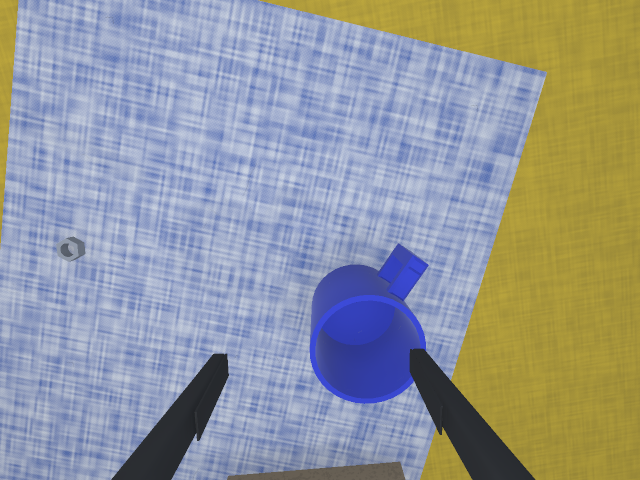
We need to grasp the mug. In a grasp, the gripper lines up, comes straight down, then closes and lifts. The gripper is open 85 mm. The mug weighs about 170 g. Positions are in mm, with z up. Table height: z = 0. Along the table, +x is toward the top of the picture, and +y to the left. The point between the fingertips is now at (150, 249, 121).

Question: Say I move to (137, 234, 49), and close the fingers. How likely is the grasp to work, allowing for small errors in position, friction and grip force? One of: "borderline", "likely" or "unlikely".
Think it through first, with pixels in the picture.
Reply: Open fingertips: (277, 326) and (403, 323)
Their height above the table: 49 mm
Way in: a finger hits the mug at (417, 332).
Answer: unlikely
